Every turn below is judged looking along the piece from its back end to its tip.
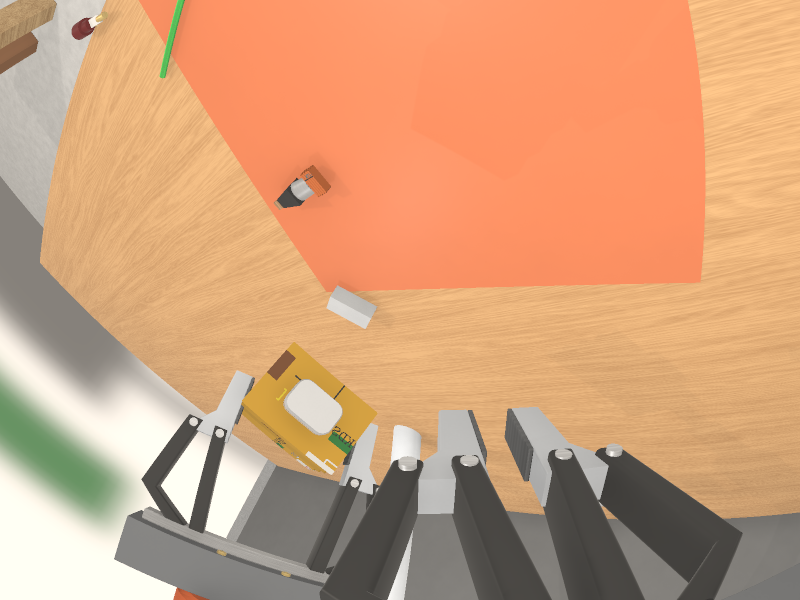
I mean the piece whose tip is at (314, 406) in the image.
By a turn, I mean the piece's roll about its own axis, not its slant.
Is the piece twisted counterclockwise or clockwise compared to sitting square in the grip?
counterclockwise
